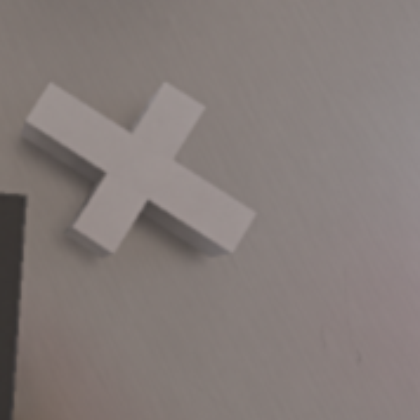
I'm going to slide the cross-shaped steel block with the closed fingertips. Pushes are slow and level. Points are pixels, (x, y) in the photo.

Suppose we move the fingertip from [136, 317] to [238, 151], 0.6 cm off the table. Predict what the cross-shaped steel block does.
It slides, and turns counterclockwise by about 55° (seen from above).

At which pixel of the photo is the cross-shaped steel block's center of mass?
[132, 172]
